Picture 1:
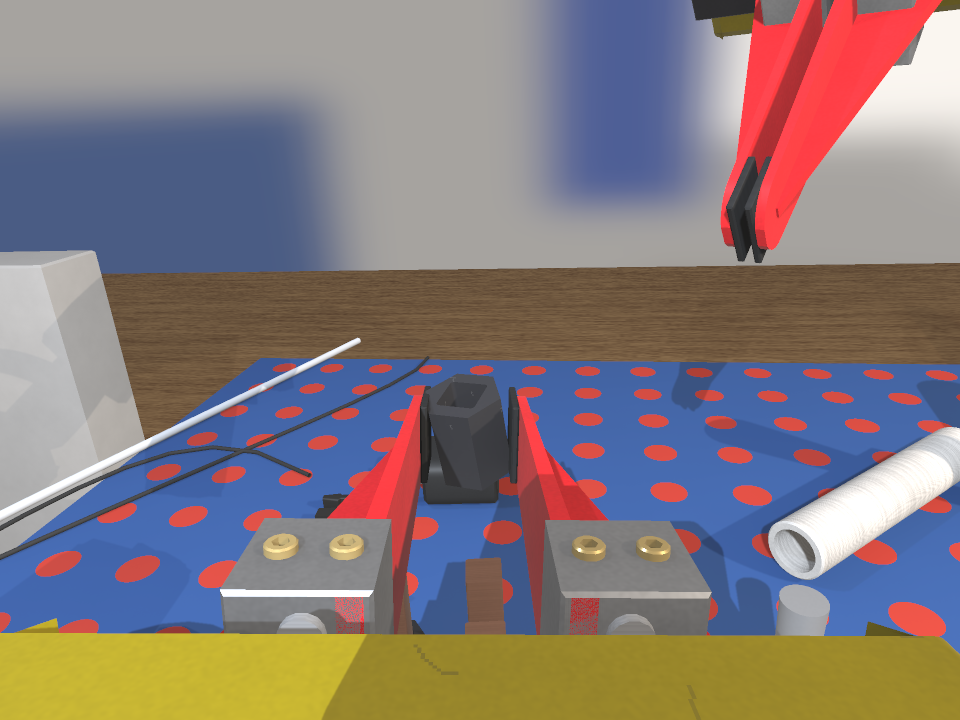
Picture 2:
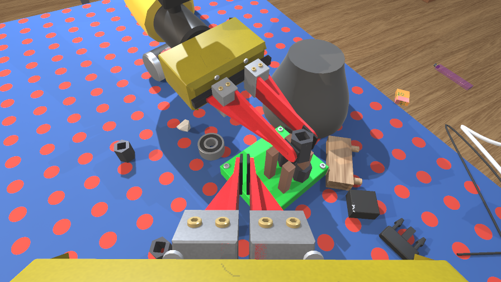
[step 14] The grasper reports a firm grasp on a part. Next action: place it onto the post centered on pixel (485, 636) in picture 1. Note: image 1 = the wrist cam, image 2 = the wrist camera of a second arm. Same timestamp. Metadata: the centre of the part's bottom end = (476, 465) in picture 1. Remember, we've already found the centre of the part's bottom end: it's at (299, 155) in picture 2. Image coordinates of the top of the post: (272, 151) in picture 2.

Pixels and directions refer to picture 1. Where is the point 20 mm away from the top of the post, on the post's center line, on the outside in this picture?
(481, 565)

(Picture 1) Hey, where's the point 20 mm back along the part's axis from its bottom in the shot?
(463, 403)

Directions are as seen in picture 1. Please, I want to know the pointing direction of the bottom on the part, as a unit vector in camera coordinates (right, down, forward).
[0.15, 0.85, 0.51]

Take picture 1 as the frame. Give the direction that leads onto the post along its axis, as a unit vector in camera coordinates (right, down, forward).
[0.05, 0.93, 0.36]

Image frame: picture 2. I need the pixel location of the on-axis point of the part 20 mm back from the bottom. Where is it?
(302, 138)

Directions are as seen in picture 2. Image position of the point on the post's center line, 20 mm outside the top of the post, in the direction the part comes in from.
(274, 139)

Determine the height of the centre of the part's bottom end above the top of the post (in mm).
26.8 mm

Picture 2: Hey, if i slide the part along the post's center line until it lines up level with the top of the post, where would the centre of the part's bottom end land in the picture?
(295, 171)

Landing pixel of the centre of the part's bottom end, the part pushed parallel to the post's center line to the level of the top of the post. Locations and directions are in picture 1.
(481, 551)

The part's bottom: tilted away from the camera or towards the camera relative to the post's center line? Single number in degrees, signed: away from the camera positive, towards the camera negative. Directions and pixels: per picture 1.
10

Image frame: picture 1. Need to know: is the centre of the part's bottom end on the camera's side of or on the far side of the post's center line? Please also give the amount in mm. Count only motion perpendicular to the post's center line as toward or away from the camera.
Far side, 30.9 mm

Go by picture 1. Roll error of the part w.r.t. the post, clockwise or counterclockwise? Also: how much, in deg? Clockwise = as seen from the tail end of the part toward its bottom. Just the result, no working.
Clockwise, 23°

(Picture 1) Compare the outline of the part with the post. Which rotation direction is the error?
Clockwise
